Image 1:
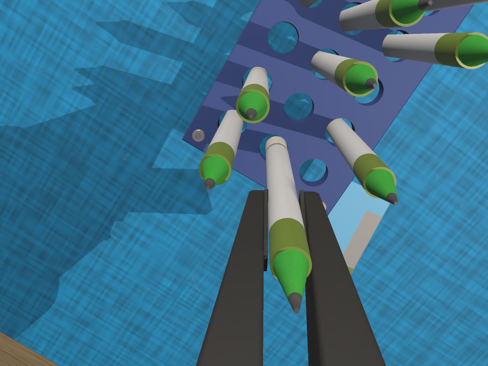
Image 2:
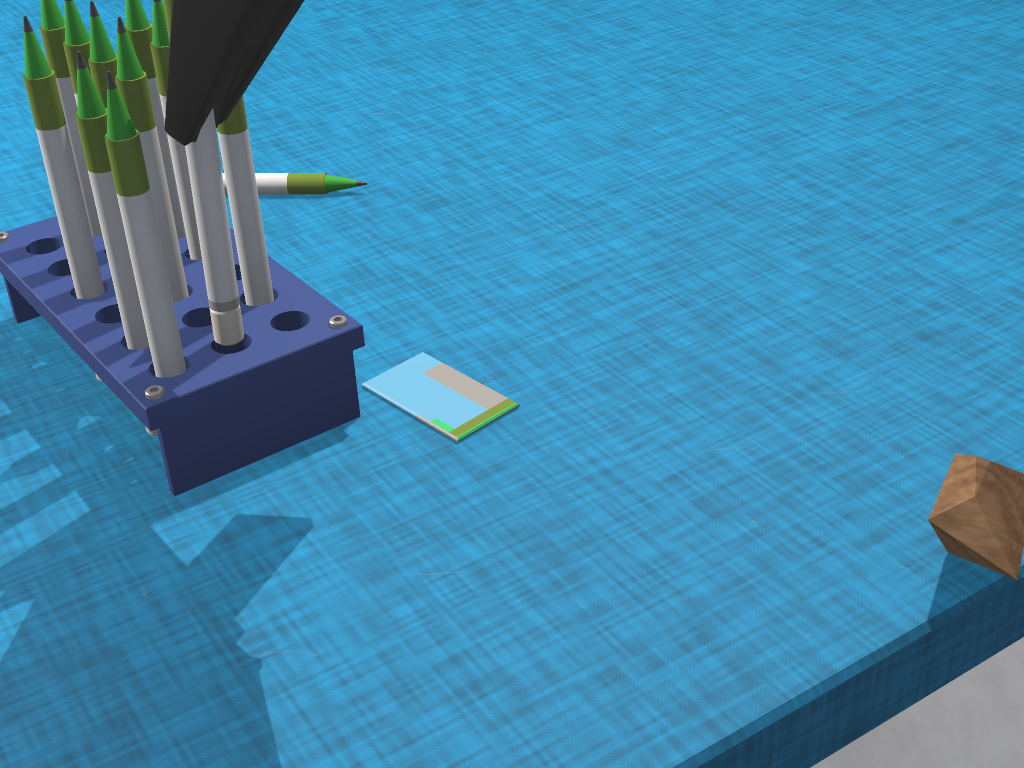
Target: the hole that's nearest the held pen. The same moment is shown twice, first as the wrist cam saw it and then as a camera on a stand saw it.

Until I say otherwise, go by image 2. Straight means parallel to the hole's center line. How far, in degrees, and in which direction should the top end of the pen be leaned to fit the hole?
1.6° to the left
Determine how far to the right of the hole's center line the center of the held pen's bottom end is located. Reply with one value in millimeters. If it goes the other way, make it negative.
-0.4
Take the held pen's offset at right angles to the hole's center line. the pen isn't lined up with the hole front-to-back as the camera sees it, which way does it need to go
forward, toward the camera
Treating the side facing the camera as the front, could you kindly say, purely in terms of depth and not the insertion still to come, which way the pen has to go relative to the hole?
Toward the front
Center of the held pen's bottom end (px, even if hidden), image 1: (275,146)
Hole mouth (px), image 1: (273,148)
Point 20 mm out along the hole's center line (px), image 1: (274,160)
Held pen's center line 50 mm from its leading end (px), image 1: (280,181)
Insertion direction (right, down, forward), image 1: [0.04, -0.29, 0.96]
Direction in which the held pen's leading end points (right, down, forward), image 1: [0.03, -0.31, 0.95]
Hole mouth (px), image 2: (231,343)
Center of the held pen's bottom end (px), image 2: (229,339)
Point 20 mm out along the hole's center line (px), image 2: (221,286)
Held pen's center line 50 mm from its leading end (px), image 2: (208,192)
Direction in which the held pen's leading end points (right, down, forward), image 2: [0.01, 0.84, 0.55]
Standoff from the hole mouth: 0.3 mm
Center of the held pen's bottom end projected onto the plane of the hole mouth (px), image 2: (229,340)
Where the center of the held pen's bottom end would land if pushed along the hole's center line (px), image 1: (275,146)
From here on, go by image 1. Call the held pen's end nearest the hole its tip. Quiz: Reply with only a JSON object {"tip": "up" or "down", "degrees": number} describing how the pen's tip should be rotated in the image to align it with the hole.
{"tip": "down", "degrees": 1.5}
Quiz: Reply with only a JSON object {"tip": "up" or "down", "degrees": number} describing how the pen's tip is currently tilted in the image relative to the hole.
{"tip": "up", "degrees": 1.5}
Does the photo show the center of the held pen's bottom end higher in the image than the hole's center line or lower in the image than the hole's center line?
Higher
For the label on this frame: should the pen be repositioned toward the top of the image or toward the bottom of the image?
Bottom
